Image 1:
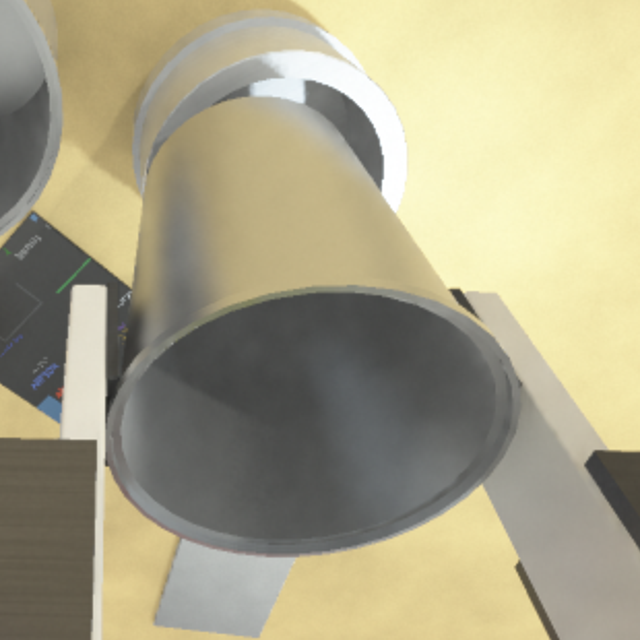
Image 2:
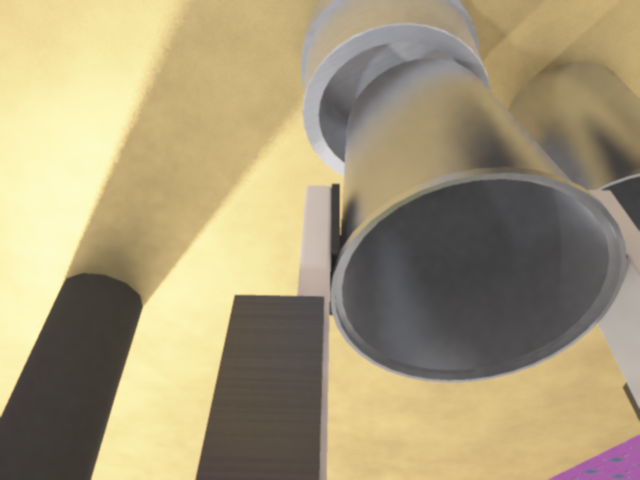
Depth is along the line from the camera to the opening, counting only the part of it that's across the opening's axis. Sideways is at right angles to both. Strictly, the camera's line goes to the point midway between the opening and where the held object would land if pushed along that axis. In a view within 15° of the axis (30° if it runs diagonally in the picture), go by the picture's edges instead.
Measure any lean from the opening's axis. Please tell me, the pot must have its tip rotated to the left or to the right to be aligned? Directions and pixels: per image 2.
To the right.

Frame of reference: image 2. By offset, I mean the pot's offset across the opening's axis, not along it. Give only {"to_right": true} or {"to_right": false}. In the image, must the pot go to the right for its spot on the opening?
{"to_right": false}

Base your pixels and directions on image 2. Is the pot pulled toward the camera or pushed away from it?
pushed

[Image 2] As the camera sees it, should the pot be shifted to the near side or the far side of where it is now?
the near side

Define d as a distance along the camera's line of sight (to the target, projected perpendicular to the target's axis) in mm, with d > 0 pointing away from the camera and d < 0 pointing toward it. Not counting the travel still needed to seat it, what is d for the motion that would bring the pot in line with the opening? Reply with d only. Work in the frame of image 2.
-2.7

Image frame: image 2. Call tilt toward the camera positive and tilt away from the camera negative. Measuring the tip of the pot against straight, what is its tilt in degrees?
-7°

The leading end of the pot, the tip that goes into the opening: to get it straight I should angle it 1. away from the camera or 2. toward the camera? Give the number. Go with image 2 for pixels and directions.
2

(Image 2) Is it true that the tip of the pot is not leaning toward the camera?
Yes
